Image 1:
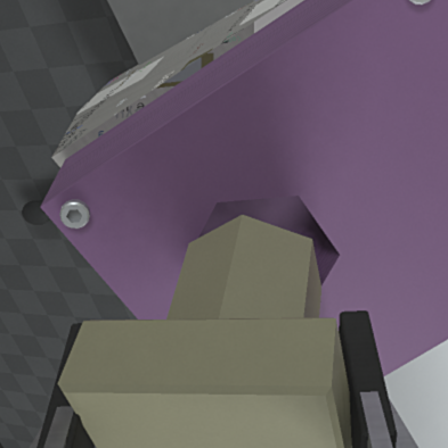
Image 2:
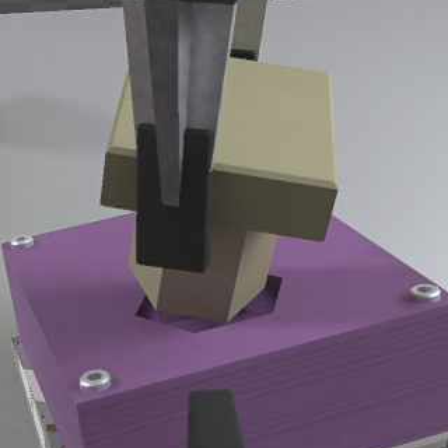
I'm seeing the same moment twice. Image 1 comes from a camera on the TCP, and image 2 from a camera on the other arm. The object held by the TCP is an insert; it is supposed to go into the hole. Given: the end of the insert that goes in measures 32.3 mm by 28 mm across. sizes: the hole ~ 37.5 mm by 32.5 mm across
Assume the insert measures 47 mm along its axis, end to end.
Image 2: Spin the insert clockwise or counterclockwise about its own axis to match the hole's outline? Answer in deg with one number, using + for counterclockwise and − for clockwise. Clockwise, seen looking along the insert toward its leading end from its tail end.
23
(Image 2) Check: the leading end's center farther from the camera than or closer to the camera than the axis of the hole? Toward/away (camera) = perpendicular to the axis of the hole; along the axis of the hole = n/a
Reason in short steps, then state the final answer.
Image 2: leading end at [196, 276], hole at [209, 296]
Image 1: leading end at [256, 266], hole at [261, 261]
Let g be the gap along the axis, d the offset away from image 2's camera, and s the offset to the right in image 2
s ≈ -2.6 mm
In image 2 it looks 5.0 mm out along the axis: 0.91 g + 0.42 d = 5.0
In image 1 it looks -1.4 mm across the axis (right is positive): 0.99 d + 0.15 s = -1.4
Solving: g = 6.0 mm, d = -1.0 mm
Answer: closer
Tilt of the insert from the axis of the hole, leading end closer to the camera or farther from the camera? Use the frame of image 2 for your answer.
farther
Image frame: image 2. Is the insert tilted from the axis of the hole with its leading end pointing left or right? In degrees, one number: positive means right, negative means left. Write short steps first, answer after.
Leading end at [196, 276]
30 mm back along its center line: [215, 173]
If it were straight, that would be at [179, 155]
The difference has a component of 33.3 px right
At about 4.5 px/mm, that's 33.3 / 4.5 = 7.4 mm
Its tail end leans asin(7.4 / 30) = 14° that way, so its leading end points left
Answer: -14
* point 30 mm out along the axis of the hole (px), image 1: [274, 334]
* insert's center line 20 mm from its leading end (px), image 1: [242, 338]
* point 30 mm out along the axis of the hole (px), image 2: [193, 177]
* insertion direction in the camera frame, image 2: [0.15, 0.94, 0.29]
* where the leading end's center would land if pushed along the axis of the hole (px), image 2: [199, 299]
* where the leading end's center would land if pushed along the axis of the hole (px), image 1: [254, 254]
